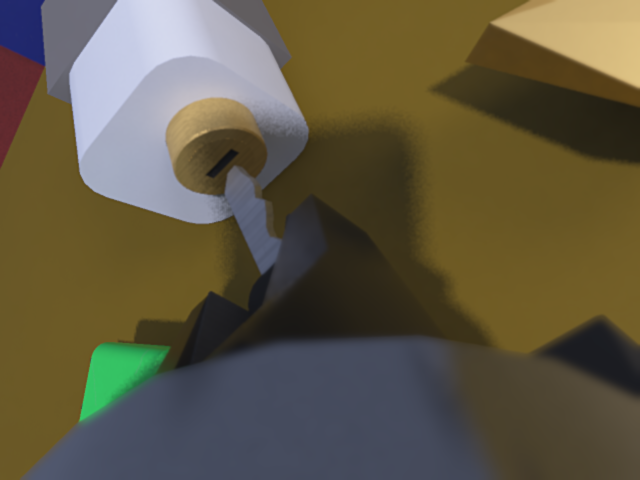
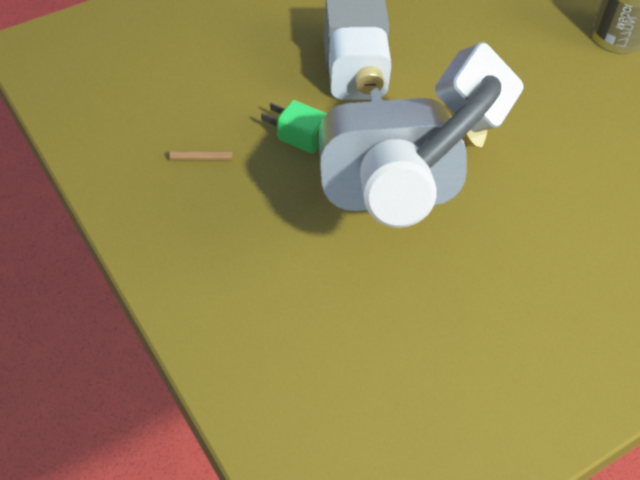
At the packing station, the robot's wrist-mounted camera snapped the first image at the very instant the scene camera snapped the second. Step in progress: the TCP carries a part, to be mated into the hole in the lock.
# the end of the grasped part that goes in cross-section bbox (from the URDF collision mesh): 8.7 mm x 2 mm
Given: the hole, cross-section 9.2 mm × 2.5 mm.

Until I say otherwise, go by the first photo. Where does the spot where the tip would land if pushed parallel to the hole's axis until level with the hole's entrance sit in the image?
[228, 151]
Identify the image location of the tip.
[234, 170]
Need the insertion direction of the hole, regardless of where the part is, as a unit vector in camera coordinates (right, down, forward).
[-0.34, -0.78, 0.52]
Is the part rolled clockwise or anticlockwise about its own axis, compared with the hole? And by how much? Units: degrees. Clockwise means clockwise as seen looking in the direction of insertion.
anticlockwise, 5.1 degrees
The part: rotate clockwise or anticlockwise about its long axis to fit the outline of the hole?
clockwise
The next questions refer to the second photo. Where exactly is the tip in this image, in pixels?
[376, 88]
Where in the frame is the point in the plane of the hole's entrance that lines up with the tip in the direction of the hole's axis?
[375, 83]
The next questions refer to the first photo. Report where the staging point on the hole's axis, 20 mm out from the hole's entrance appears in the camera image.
[245, 234]
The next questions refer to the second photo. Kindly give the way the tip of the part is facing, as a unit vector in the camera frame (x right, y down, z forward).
[-0.07, -0.87, 0.50]
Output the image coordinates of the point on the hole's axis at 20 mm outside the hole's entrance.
[372, 103]
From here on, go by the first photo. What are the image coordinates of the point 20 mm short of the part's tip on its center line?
[271, 246]
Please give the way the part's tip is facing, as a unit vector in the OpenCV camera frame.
[-0.43, -0.79, 0.43]
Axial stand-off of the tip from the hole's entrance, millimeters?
6 mm
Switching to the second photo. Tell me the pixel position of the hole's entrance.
[370, 84]
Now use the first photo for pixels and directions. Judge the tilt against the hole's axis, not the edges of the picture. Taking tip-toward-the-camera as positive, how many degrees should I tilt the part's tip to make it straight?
-4.9 degrees
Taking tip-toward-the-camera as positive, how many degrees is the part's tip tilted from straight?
4.9 degrees
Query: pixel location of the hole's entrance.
[222, 163]
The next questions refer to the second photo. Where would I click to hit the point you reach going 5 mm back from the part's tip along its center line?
[376, 94]
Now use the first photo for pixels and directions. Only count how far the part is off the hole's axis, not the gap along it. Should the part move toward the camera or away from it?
away
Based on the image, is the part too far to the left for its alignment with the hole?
No
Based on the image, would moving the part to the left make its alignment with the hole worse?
No
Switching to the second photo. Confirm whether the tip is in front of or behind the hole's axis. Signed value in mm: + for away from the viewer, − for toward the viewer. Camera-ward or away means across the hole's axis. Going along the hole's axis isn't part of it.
-1
